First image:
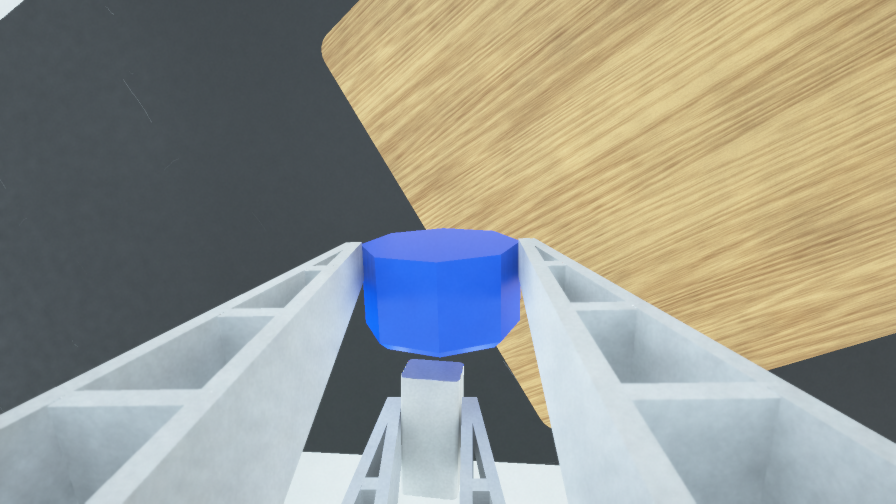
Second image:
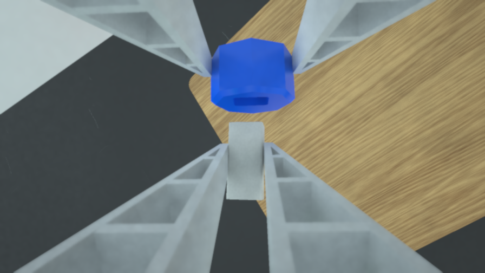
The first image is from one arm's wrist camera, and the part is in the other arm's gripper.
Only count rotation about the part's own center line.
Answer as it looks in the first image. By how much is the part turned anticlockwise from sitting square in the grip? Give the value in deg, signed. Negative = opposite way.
-5.0
